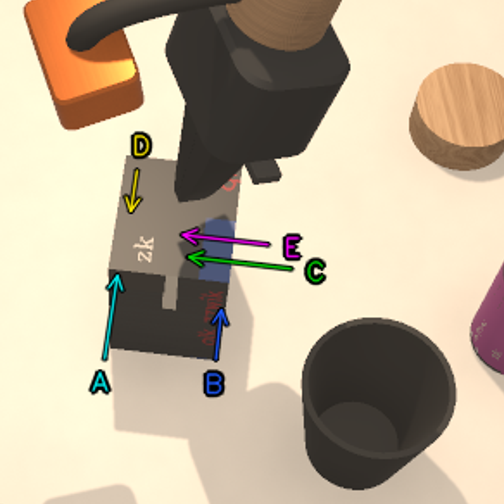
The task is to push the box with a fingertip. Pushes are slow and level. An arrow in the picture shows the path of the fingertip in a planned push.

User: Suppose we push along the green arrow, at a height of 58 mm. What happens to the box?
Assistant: It slides along with almost no turn.
